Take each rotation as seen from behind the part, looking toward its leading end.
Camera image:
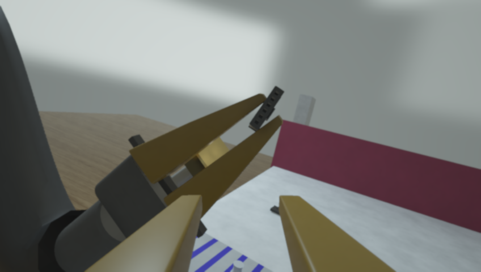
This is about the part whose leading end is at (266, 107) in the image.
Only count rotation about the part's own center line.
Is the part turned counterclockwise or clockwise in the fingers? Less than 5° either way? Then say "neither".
clockwise
